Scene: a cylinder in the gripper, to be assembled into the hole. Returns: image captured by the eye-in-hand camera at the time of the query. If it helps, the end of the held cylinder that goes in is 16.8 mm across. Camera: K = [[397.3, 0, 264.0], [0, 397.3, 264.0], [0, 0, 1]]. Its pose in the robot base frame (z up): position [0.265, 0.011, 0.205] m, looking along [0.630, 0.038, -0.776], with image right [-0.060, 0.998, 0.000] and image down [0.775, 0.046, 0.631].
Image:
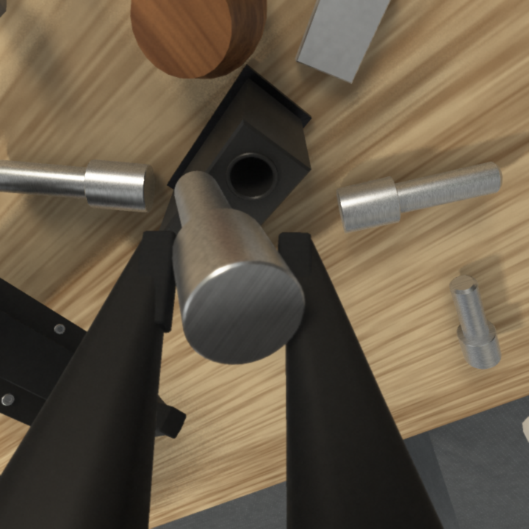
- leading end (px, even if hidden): (196, 191)
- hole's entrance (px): (251, 178)
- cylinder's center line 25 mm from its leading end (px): (205, 215)
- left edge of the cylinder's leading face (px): (179, 189)
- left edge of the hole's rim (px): (230, 174)
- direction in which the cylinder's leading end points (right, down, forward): [-0.27, -0.47, 0.84]
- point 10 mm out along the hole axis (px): (251, 190)
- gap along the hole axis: 8 mm
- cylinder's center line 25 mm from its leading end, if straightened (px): (186, 228)
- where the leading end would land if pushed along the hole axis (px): (199, 182)

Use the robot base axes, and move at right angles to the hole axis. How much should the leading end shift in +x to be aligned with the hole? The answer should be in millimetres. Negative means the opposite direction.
-3

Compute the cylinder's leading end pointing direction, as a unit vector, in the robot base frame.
[0.19, -0.26, -0.95]

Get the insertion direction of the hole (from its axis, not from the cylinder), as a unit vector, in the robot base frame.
[0.00, 0.00, -1.00]

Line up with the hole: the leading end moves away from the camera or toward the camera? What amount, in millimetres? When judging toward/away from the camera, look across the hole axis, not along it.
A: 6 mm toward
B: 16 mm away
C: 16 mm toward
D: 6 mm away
A

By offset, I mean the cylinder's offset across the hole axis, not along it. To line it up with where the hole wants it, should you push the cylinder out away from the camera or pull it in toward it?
Pull in

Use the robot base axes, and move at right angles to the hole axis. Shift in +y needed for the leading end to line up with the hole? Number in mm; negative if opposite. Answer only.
21

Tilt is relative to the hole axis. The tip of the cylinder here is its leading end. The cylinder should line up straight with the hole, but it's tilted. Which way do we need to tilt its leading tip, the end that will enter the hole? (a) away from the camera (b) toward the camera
b

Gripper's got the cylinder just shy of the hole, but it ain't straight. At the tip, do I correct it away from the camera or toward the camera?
Toward

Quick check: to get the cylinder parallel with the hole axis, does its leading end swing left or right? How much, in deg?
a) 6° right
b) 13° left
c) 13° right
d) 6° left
c

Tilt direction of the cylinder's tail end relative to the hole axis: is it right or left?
right

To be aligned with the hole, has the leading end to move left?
no

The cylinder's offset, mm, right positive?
-20 mm

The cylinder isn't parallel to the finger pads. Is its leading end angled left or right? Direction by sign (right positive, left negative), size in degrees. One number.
-15
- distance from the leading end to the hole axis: 21 mm
